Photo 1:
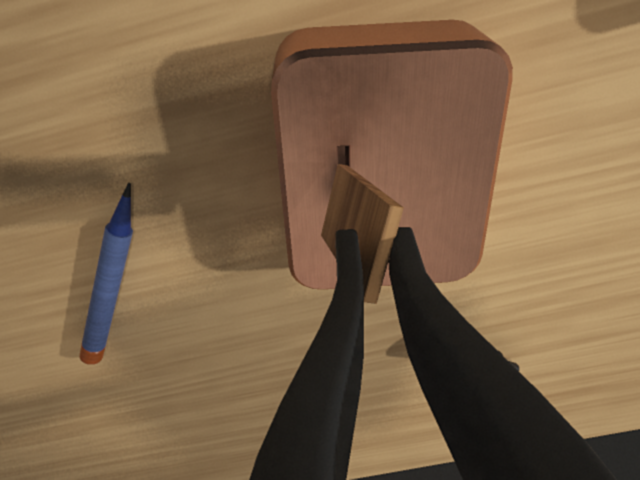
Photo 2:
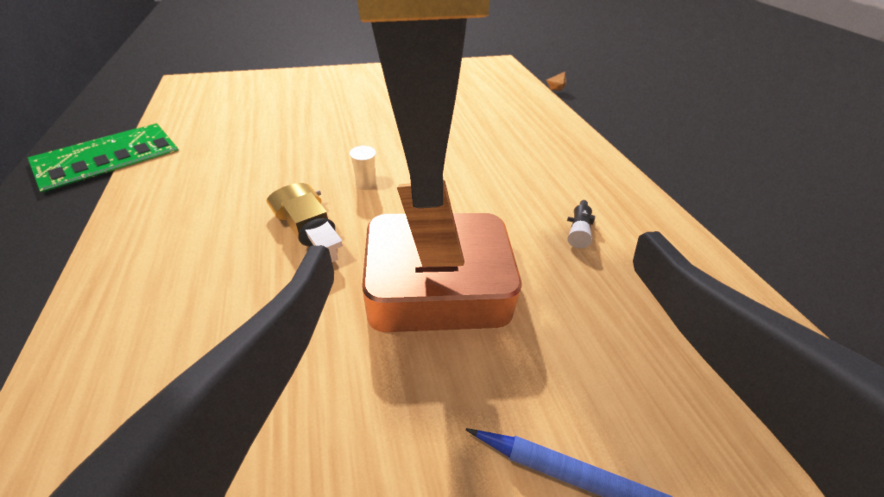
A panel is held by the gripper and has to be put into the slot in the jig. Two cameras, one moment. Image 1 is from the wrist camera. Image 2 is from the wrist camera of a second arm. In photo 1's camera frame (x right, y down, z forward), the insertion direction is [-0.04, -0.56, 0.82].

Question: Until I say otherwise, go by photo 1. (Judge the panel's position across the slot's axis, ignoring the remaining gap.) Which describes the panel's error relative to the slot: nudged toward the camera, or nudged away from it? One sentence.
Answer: It's nudged away from the camera.
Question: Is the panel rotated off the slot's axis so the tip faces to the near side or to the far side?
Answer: Far side
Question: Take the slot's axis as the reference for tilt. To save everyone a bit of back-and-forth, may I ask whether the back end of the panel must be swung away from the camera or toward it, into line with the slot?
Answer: Away
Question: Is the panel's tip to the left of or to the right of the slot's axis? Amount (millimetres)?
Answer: 3.7 mm left
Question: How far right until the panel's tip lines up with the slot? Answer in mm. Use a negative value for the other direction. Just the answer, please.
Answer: 3.7
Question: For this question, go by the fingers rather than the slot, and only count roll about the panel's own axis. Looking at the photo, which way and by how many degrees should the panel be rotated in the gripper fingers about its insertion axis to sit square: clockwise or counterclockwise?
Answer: counterclockwise, 16°
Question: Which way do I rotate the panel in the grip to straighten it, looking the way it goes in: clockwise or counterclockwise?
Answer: counterclockwise
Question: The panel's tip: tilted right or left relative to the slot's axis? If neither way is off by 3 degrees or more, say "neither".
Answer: Left
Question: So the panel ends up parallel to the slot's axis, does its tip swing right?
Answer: Yes
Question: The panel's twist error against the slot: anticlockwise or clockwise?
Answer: The twist error is clockwise.
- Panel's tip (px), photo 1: [334, 201]
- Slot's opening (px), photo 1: [344, 180]
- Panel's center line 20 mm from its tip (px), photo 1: [351, 220]
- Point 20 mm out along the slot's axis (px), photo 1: [349, 215]
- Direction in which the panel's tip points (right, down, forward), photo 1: [-0.19, -0.32, 0.93]
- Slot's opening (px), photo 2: [436, 269]
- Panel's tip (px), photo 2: [443, 264]
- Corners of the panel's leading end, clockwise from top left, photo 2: [424, 262], [464, 262], [463, 266], [422, 266]
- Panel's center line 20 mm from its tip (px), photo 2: [434, 232]
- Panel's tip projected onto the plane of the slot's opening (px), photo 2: [442, 274]
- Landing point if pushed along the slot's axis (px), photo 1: [332, 189]
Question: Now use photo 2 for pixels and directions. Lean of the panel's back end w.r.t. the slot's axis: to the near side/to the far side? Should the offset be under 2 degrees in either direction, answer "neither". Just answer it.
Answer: Far side
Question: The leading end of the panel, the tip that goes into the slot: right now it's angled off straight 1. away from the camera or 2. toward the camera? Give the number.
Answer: 2
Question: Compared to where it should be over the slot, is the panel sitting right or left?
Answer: right
